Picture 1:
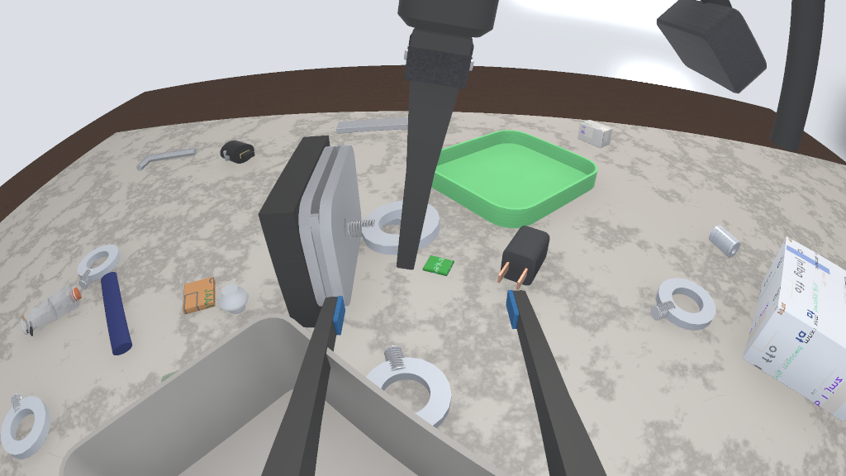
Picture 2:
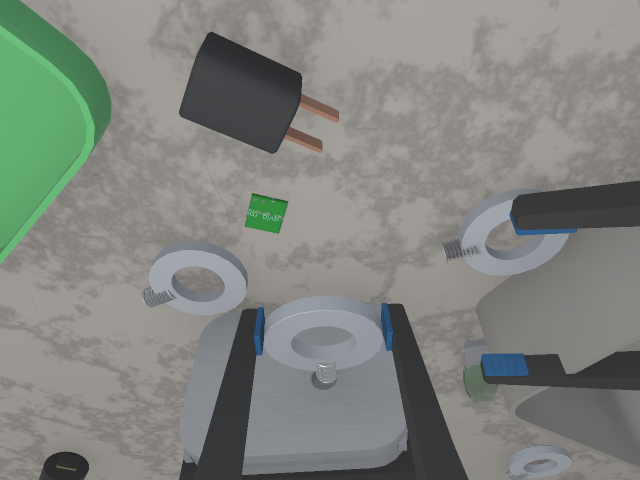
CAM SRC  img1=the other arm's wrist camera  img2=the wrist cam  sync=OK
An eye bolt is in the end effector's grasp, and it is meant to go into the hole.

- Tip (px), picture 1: (350, 229)
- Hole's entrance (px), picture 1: (345, 227)
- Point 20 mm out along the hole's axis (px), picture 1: (379, 226)
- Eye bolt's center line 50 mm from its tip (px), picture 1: (436, 222)
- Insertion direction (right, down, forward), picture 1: [-1.00, 0.03, -0.01]
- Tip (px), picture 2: (327, 372)
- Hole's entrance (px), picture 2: (323, 377)
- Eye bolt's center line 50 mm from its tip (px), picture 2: (320, 306)
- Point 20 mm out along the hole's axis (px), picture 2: (317, 349)
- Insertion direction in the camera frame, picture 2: [0.12, 0.74, 0.66]
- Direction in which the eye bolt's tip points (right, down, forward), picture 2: [0.06, 0.67, 0.74]
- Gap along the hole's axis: 2.8 mm
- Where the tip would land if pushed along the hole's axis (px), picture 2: (328, 376)
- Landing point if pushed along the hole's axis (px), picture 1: (345, 230)
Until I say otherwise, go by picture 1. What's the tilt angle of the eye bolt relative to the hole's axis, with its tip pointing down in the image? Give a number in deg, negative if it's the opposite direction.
3
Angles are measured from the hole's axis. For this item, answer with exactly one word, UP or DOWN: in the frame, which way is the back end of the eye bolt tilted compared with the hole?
UP
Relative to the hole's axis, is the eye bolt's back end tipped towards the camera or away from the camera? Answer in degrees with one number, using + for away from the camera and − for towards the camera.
-6
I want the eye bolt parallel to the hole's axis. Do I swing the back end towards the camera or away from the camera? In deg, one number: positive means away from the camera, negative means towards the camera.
6
